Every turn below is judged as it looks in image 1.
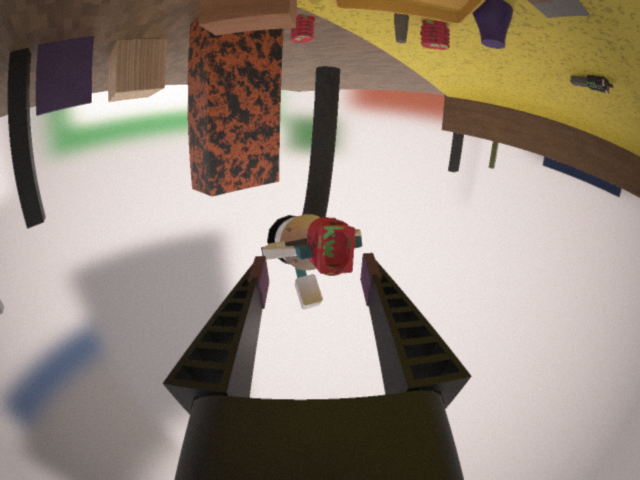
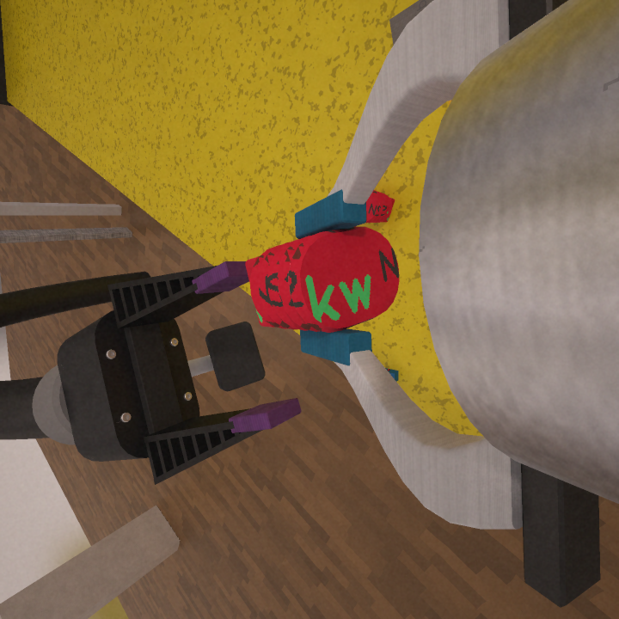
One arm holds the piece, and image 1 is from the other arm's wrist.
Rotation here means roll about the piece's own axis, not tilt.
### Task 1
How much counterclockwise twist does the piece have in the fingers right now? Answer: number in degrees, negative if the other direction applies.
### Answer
-11
